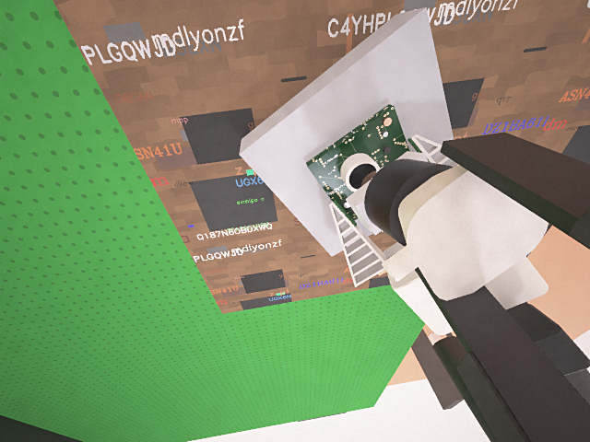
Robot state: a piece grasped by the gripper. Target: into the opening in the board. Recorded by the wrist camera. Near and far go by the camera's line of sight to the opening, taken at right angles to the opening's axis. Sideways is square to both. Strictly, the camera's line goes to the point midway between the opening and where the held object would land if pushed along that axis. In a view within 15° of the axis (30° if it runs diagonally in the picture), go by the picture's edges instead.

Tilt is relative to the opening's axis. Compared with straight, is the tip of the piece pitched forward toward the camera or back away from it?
The tip is pitched back away from the camera.
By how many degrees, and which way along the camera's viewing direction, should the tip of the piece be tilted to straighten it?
9° toward the camera
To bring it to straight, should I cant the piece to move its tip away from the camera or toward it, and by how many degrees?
Tip toward the camera, 9°
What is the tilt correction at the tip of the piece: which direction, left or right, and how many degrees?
Right, 13°
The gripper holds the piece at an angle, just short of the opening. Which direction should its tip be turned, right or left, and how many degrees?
Right, 13 degrees
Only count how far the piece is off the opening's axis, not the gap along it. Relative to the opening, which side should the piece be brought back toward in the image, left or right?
Left
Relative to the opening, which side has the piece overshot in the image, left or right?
Right
